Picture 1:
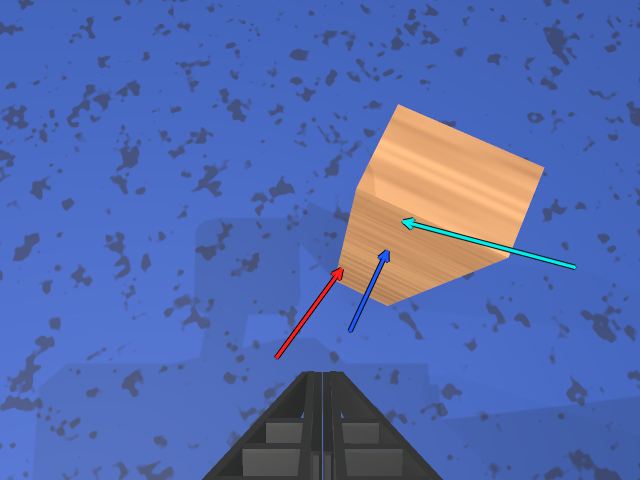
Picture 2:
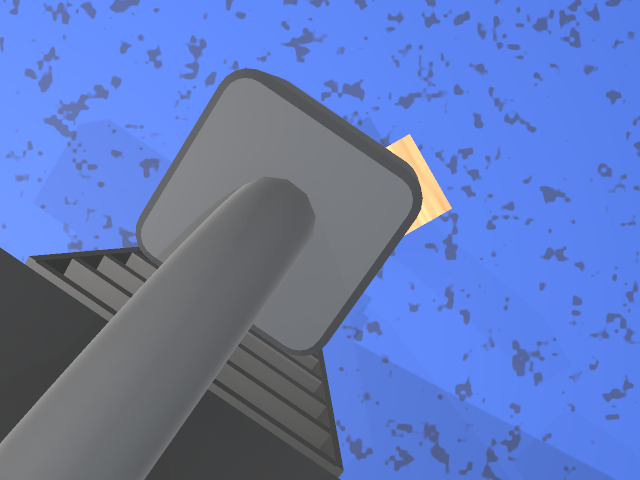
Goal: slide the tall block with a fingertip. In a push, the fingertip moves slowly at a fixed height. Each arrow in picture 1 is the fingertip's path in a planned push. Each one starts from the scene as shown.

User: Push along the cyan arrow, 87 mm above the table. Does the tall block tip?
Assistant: Yes

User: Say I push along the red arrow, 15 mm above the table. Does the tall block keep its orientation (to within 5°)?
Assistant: No
